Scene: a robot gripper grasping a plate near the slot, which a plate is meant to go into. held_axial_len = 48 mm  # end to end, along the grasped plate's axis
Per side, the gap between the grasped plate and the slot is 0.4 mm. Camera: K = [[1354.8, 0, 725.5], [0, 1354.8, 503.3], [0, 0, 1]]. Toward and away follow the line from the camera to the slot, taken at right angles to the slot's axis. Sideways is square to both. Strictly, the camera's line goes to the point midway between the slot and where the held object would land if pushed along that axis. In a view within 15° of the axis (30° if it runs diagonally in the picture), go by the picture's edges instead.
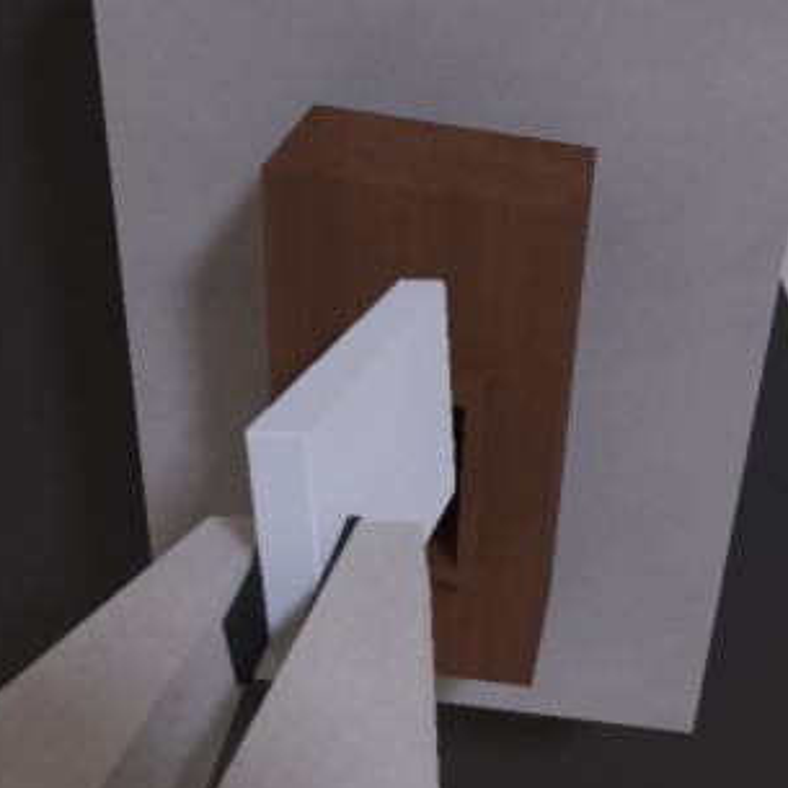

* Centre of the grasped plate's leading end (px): (429, 386)
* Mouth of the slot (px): (439, 488)
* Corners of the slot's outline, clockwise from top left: (420, 401), (465, 407), (456, 568), (415, 563)
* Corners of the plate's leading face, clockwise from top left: (401, 279), (445, 280), (455, 488), (414, 486)
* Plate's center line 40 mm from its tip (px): (321, 535)
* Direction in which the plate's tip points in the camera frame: [0.02, -0.39, 0.92]
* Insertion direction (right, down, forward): [0.02, -0.56, 0.83]
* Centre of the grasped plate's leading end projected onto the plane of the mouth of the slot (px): (447, 342)
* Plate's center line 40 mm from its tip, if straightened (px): (337, 615)
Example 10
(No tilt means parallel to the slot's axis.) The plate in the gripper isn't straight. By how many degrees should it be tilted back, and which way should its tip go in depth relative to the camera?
10°, tip toward the camera
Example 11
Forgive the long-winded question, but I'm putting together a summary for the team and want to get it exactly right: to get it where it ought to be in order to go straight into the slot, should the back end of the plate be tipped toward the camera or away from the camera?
Away
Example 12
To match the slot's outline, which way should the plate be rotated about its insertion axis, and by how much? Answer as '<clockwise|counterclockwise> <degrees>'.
clockwise 7
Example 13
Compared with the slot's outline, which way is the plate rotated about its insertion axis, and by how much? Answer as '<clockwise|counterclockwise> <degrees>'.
counterclockwise 7
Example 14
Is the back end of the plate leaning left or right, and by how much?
Left, 5°
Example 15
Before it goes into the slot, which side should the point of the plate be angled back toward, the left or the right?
It should be angled back toward the left.
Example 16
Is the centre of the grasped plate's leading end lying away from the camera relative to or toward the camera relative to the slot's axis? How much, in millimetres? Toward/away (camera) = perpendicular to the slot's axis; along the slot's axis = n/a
Toward, 20 mm
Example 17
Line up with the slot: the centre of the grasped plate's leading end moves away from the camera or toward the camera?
Away
